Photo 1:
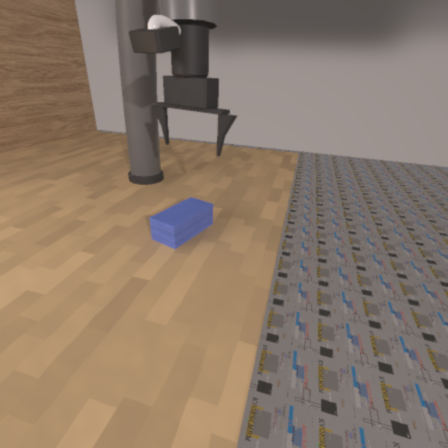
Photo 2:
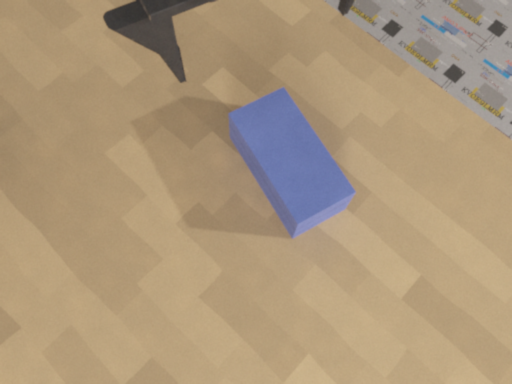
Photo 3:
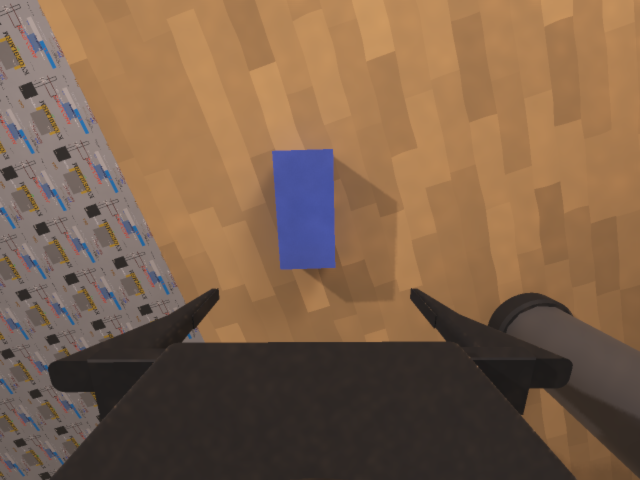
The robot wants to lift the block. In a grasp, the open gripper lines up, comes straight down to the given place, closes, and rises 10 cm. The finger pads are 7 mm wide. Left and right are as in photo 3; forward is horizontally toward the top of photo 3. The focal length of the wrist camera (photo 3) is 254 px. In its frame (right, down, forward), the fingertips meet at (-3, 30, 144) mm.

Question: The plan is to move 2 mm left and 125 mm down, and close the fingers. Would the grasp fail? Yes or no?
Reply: No

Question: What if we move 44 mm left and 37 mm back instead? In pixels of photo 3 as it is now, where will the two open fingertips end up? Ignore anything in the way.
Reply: (150, 352) and (332, 351)

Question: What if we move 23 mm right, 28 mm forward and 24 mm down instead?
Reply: (266, 234) and (436, 235)

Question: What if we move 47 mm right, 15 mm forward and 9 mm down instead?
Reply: (302, 261) and (485, 262)

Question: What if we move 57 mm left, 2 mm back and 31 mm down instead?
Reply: (151, 277) and (310, 277)
